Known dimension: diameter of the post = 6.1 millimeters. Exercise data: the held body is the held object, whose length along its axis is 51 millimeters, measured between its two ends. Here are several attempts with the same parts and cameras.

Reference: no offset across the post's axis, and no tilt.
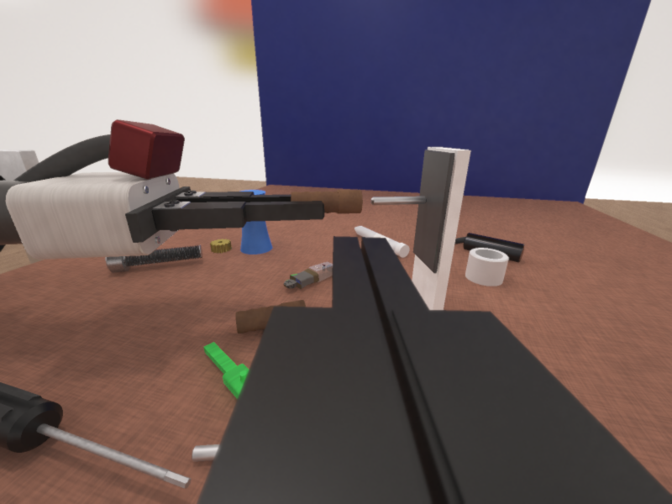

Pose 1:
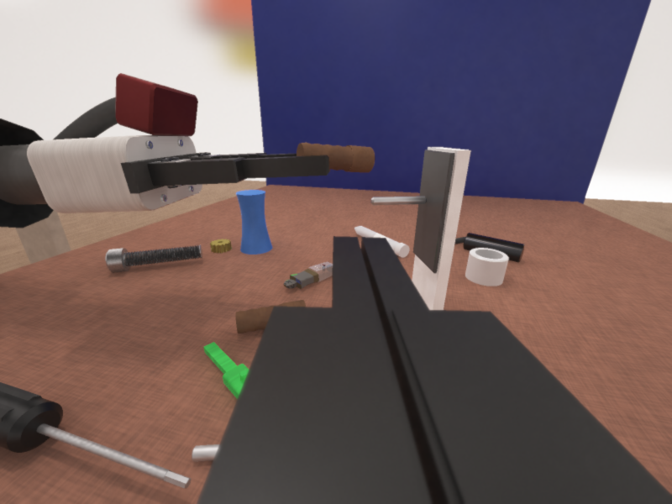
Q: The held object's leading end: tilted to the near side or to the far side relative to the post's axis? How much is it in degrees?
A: 18° to the far side

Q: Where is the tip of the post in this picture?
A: (371, 201)

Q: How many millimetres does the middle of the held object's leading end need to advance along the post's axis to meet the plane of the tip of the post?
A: 3.4 mm

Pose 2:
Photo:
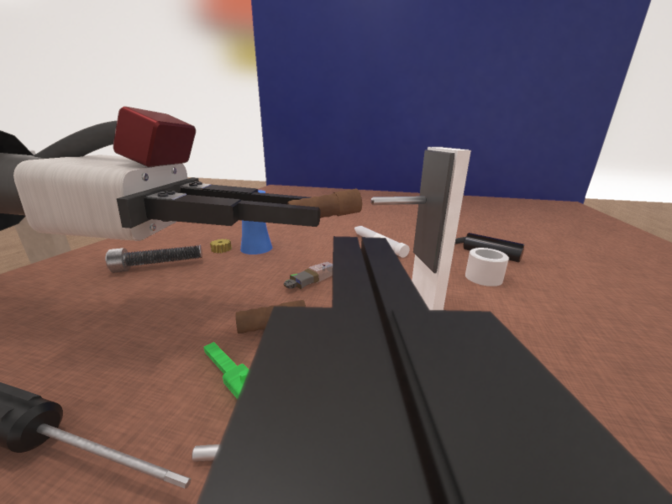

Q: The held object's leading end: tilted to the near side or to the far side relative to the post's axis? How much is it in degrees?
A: 9° to the far side

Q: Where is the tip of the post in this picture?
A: (371, 201)

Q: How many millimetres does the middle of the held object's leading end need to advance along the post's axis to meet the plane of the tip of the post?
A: 10.5 mm
